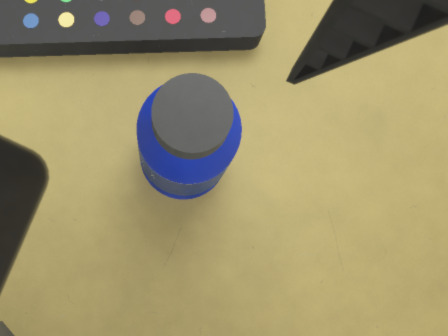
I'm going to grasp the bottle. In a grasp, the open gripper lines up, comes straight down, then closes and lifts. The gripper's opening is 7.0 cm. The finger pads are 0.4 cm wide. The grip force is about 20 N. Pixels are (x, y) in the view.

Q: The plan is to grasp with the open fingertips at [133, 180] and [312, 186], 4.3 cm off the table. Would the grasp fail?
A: Yes
